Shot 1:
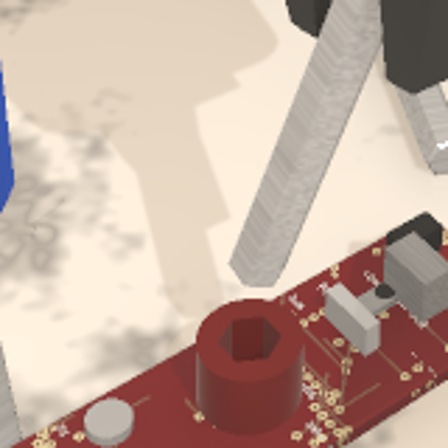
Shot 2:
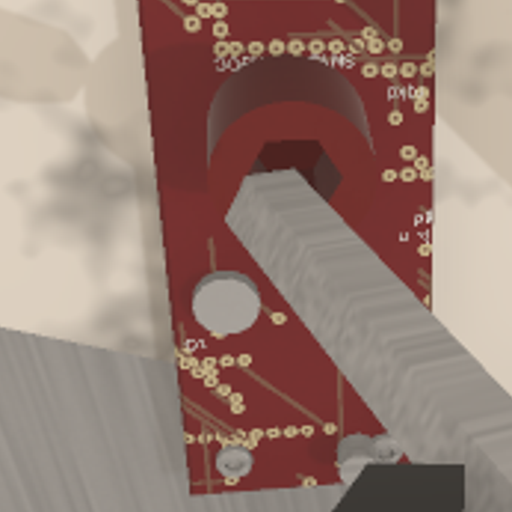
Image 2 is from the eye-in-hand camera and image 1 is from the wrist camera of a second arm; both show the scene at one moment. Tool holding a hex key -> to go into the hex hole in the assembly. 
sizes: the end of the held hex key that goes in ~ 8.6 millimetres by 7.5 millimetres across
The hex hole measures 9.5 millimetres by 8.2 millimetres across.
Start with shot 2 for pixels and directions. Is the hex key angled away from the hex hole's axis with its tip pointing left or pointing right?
left

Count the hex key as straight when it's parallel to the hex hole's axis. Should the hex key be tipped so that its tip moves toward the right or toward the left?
Its tip should move toward the right.

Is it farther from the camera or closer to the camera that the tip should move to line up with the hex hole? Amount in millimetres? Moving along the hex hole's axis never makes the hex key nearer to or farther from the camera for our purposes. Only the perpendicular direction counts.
farther, 3 mm

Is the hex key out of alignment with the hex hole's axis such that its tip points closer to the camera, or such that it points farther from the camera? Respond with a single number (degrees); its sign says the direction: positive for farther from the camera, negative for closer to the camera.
5.1
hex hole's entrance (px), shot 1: (249, 338)
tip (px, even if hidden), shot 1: (256, 267)
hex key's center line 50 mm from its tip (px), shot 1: (349, 42)
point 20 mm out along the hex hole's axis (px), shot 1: (250, 239)
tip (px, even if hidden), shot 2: (271, 210)
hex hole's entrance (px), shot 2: (293, 179)
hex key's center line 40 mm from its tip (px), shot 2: (458, 428)
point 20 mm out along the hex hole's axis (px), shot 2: (305, 288)
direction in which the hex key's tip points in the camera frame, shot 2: [-0.46, -0.44, 0.78]
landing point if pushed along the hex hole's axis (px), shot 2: (266, 154)
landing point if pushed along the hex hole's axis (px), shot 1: (255, 320)

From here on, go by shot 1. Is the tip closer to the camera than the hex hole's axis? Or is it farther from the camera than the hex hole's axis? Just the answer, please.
farther

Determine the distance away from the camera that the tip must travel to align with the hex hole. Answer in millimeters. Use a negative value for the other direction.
-3
